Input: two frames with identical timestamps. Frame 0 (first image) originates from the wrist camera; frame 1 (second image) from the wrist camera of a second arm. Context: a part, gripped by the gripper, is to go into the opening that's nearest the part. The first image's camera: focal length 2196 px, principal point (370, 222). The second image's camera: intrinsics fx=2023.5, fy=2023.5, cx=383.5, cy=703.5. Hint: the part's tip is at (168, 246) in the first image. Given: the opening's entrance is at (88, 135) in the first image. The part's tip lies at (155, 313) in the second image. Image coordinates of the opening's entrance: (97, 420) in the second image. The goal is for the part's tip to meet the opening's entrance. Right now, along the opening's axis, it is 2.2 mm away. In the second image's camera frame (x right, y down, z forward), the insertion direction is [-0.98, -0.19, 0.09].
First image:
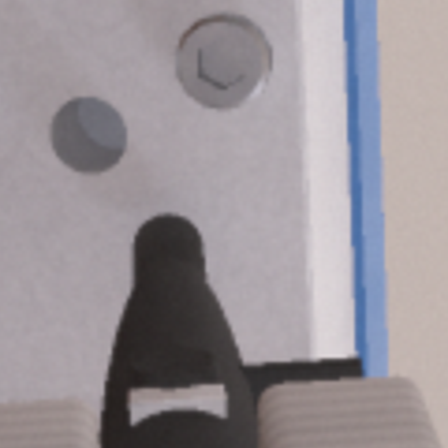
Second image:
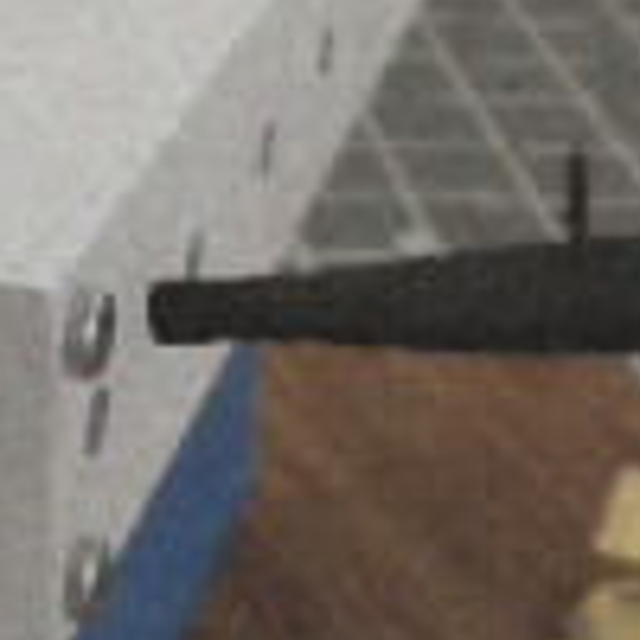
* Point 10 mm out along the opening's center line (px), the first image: (55, 164)
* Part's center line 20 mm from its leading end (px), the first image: (173, 337)
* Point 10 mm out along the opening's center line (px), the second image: (226, 443)
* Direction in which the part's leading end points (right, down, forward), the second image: [-0.99, 0.00, 0.17]
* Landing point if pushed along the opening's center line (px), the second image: (127, 308)
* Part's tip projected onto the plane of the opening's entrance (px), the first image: (173, 238)
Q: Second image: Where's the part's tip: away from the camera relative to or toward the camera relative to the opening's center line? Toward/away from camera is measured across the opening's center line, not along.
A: Away
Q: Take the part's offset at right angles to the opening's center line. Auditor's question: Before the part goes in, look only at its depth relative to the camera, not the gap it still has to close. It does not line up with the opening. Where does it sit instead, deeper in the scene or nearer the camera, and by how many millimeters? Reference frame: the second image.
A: Deeper in the scene, 3.9 mm
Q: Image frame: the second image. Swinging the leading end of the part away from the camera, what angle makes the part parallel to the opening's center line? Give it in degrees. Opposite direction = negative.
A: -3.2
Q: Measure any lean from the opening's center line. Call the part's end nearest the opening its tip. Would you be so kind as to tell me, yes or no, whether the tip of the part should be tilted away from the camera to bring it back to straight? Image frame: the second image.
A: No
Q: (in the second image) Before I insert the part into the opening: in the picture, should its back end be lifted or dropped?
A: Dropped
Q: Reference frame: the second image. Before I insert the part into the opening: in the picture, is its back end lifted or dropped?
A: Lifted
